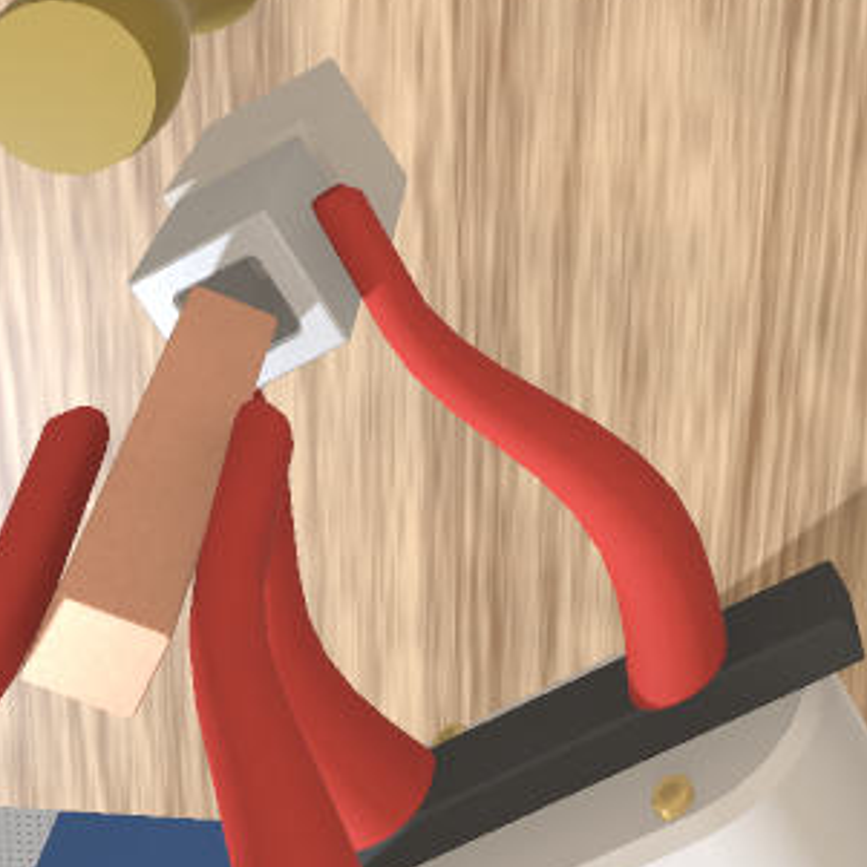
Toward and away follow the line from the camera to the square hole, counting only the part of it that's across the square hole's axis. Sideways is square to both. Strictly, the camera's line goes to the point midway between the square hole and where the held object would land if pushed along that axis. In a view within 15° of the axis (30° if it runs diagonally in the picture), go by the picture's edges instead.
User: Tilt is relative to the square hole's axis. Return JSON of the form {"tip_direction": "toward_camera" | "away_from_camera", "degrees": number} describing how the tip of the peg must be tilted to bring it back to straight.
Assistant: {"tip_direction": "away_from_camera", "degrees": 6.0}
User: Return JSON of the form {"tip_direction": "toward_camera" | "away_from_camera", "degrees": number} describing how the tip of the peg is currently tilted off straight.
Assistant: {"tip_direction": "toward_camera", "degrees": 6.0}
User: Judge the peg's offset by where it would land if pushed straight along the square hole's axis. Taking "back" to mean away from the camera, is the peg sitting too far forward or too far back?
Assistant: too far back
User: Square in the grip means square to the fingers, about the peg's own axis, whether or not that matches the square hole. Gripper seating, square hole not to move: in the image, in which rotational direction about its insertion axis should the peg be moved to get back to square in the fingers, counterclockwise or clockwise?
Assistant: Counterclockwise
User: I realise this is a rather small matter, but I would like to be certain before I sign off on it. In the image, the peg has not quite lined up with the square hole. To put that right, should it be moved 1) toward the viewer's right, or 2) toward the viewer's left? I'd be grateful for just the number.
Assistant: 1
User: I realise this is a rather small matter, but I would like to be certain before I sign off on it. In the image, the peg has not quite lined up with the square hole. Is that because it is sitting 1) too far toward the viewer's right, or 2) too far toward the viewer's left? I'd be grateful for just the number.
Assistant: 2
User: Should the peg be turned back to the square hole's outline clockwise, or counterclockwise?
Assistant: clockwise
